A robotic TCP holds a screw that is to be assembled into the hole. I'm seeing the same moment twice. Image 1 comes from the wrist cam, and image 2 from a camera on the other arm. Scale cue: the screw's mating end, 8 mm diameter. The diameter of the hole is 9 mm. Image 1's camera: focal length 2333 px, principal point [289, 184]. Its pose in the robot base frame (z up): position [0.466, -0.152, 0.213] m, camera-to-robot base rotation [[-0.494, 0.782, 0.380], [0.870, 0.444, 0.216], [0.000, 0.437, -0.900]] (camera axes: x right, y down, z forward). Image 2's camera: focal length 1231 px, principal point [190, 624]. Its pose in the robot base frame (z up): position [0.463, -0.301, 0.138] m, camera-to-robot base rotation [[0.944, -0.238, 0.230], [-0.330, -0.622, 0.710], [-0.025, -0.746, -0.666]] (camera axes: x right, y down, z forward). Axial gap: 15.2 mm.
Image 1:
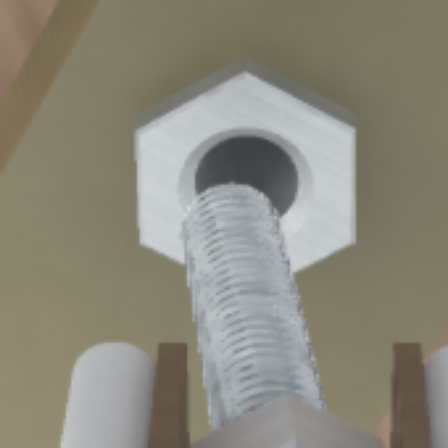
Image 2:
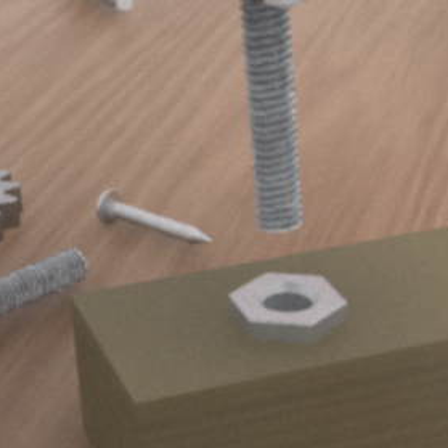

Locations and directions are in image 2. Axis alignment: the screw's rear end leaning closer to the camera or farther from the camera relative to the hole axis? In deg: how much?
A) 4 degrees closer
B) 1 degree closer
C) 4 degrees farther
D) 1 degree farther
C
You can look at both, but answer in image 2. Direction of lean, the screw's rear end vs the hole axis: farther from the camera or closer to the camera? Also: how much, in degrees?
farther, 4 degrees
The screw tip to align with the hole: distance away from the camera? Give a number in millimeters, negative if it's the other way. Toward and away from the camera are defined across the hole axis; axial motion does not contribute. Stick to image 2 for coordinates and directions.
4.0
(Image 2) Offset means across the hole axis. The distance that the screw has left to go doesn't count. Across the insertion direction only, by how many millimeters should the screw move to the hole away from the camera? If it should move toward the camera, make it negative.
+4.0 mm
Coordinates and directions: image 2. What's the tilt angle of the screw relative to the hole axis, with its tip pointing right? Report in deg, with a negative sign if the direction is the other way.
5
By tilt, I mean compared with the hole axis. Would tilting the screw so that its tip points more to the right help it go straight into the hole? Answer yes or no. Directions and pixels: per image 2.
no
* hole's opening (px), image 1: [246, 189]
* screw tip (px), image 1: [229, 226]
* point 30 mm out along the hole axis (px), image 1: [239, 367]
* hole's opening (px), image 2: [287, 296]
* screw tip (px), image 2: [279, 225]
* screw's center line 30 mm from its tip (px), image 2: [266, 34]
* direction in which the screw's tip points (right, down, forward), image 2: [0.11, 0.79, 0.60]
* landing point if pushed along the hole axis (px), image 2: [277, 307]
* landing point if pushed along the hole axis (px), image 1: [233, 144]
